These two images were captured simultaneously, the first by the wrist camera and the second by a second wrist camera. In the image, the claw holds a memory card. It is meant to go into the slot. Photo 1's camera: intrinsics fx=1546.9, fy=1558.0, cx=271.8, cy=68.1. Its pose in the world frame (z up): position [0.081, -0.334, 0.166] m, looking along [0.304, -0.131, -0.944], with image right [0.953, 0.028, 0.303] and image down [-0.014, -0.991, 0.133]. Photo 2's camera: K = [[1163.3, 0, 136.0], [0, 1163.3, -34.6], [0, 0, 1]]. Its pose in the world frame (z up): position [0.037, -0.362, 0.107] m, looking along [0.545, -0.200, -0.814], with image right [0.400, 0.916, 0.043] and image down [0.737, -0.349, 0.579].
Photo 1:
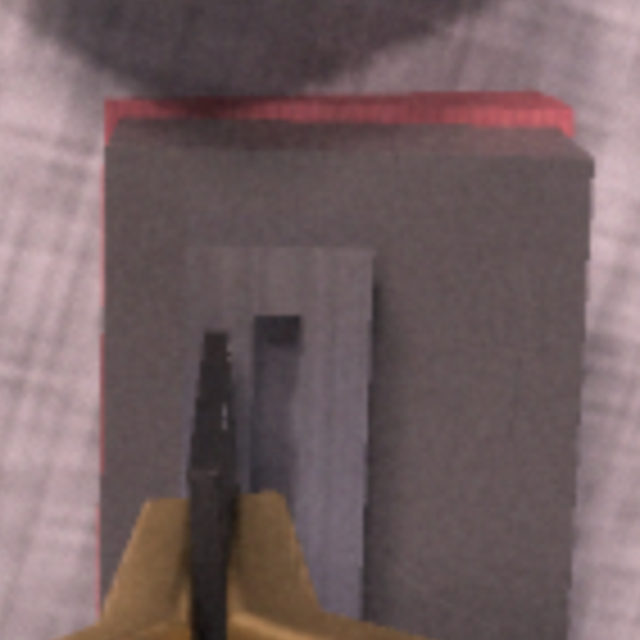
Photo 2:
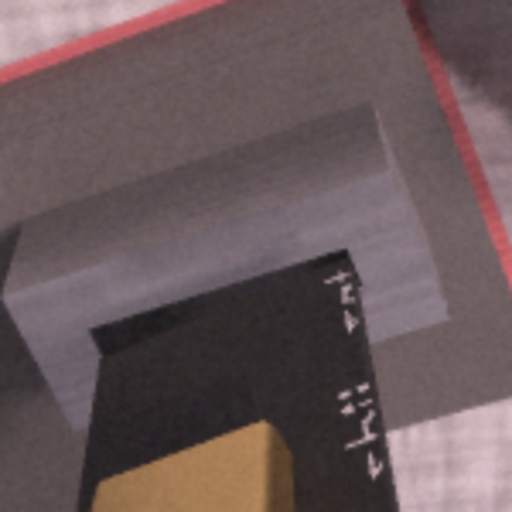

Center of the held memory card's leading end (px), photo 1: (226, 465)
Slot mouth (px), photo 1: (273, 454)
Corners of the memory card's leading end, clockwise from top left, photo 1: (204, 331), (229, 329), (247, 596), (223, 598)
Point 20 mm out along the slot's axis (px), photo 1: (277, 550)
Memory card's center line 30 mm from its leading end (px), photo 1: (215, 633)
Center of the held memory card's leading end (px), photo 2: (225, 317)
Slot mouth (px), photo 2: (222, 308)
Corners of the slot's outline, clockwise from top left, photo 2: (87, 329), (346, 247), (363, 285), (105, 364)
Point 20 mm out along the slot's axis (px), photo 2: (221, 464)
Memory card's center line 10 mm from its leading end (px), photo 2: (225, 395)
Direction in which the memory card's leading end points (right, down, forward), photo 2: [0.07, -0.33, 0.94]
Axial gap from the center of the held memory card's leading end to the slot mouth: 8 mm
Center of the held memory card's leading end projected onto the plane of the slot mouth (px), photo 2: (225, 265)
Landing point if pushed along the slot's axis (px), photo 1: (227, 432)
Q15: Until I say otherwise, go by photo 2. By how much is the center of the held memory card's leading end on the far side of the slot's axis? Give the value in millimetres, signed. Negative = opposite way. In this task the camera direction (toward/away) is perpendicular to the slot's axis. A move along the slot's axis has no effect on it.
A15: -5
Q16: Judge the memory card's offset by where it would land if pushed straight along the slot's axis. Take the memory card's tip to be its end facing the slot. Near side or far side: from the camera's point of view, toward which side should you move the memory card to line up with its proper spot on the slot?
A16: Far side
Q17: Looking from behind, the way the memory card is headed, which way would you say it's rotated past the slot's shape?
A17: Counterclockwise.
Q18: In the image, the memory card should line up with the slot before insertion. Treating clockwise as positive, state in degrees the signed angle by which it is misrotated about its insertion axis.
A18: -5°
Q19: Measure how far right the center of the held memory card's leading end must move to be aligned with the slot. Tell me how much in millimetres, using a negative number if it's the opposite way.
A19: 0
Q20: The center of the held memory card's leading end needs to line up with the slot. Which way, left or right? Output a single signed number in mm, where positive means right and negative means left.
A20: 0
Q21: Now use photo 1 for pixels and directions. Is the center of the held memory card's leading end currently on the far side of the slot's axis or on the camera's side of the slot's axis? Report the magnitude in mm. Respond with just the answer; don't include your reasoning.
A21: Camera's side, 2 mm
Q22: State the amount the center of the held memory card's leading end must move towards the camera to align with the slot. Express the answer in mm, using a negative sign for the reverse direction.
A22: -2
